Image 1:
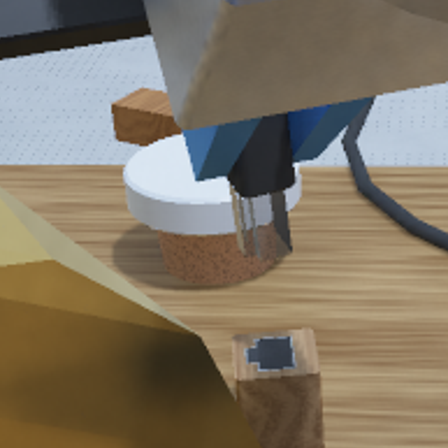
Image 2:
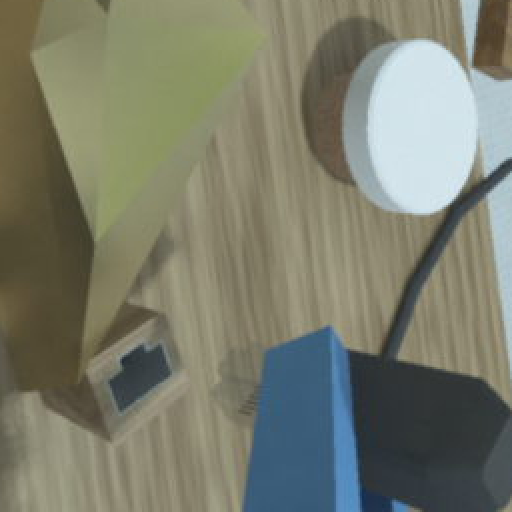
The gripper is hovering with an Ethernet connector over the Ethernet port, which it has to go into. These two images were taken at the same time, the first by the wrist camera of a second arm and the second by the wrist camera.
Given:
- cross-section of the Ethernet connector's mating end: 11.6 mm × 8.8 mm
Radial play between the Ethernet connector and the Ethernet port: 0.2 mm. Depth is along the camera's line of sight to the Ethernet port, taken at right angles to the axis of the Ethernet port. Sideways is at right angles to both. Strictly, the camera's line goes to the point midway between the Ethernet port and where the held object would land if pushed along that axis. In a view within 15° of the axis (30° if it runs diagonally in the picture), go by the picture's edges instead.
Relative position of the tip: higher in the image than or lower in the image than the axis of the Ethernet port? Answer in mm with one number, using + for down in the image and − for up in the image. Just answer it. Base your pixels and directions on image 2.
-5

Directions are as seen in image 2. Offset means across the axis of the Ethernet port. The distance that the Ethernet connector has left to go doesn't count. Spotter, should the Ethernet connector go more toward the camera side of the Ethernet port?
Yes

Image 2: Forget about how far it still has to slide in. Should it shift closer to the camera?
Yes

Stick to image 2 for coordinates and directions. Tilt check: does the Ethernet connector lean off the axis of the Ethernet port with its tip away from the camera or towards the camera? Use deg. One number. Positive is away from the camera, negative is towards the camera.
3

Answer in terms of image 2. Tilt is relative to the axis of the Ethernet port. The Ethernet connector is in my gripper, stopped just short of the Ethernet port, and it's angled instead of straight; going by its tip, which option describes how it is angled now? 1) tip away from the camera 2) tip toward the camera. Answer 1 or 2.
1

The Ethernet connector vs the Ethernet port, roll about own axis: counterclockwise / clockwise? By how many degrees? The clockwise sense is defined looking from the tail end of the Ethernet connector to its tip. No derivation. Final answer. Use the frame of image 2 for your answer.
Counterclockwise, 14°

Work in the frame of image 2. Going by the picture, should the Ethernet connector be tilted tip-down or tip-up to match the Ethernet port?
tip-up

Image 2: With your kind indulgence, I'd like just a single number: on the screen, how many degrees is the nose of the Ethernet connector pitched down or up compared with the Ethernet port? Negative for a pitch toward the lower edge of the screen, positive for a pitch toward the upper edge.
-2°
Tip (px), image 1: [268, 246]
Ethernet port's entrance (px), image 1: [275, 353]
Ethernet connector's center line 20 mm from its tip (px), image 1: [255, 155]
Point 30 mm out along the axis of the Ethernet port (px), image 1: [265, 221]
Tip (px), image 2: [240, 380]
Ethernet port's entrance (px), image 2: [140, 377]
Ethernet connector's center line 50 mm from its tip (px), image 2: [473, 449]
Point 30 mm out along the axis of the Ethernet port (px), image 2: [242, 419]
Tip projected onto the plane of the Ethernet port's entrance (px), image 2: [172, 356]
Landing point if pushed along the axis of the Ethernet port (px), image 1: [274, 335]

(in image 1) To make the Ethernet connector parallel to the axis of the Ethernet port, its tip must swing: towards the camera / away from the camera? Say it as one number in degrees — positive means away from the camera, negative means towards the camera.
-1
